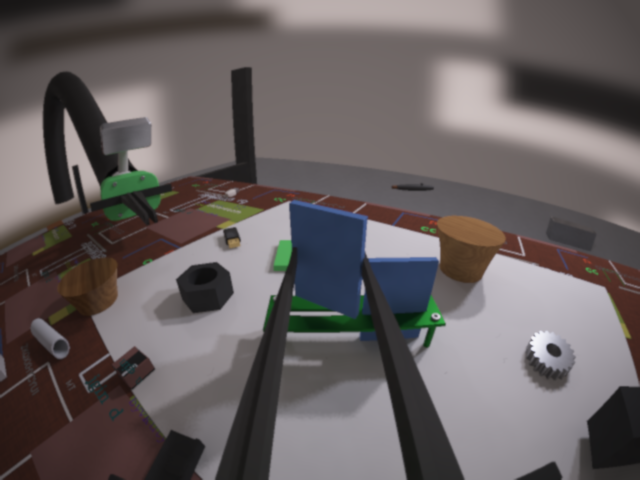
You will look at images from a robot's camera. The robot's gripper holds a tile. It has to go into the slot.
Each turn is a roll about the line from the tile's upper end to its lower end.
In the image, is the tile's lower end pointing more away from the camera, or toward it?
Away
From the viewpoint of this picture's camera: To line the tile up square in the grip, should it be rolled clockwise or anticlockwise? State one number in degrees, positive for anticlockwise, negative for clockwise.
31
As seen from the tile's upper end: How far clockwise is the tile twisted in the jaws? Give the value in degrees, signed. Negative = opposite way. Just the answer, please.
31
